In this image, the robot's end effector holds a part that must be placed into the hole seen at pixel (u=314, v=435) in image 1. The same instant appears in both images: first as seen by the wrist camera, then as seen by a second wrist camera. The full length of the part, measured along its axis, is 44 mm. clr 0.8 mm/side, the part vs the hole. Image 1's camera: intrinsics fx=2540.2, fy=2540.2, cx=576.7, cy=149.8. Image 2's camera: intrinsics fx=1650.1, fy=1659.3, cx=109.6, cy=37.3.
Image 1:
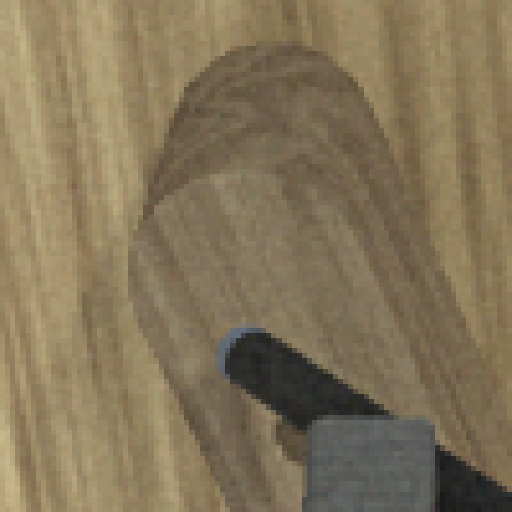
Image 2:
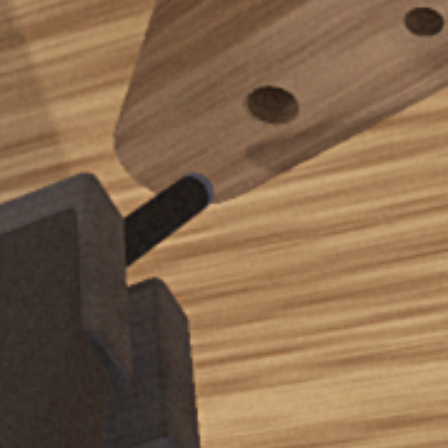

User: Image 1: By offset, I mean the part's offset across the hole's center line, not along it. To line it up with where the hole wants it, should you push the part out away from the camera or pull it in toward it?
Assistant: Push out

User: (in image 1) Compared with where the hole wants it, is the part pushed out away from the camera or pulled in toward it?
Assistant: Pulled in

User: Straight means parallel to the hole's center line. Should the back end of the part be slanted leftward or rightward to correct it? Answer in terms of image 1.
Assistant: It should be slanted leftward.

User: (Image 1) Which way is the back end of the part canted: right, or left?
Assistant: It's canted right.

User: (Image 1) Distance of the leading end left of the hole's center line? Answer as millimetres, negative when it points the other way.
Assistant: 6.6

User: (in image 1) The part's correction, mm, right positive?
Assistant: 6.6 mm

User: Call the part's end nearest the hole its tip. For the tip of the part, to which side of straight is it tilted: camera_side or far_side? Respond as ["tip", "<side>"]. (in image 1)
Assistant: ["tip", "far_side"]
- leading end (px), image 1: (243, 352)
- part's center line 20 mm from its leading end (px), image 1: (364, 435)
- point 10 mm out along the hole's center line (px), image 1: (308, 491)
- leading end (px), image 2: (197, 190)
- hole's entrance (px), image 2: (272, 107)
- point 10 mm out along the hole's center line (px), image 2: (258, 167)
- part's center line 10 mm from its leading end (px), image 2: (161, 216)
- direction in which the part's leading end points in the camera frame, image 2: [0.46, -0.22, 0.86]
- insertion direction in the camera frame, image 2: [0.23, -0.67, 0.71]
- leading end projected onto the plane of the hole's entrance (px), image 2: (208, 148)
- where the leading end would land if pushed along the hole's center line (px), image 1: (250, 316)
